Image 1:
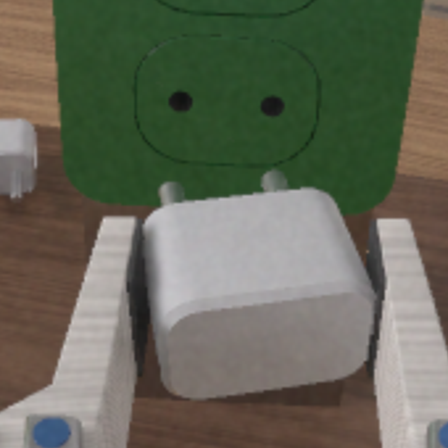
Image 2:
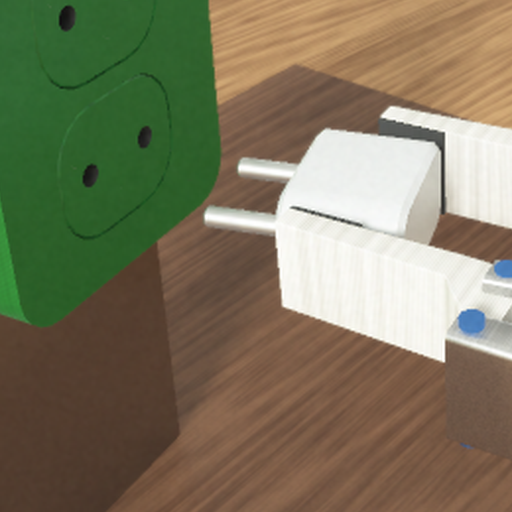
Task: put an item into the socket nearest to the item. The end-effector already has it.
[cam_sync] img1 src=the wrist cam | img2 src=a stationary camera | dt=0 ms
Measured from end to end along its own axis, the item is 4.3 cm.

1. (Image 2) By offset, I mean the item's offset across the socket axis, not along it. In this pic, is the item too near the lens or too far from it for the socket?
Too far

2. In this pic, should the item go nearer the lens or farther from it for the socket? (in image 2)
Nearer

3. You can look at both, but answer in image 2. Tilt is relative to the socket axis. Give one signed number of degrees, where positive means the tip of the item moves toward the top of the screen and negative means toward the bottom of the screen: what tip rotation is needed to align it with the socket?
7

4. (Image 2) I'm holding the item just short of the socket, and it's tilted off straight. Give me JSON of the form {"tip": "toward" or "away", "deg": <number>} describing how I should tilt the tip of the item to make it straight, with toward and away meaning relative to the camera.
{"tip": "away", "deg": 10}

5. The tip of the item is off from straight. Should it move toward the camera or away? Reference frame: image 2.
away

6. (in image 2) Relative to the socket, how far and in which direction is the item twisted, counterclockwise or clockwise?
It's twisted 3° counterclockwise.

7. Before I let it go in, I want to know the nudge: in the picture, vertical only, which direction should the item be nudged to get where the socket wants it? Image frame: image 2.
Up

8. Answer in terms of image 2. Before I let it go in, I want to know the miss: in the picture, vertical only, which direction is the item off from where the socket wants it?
Down
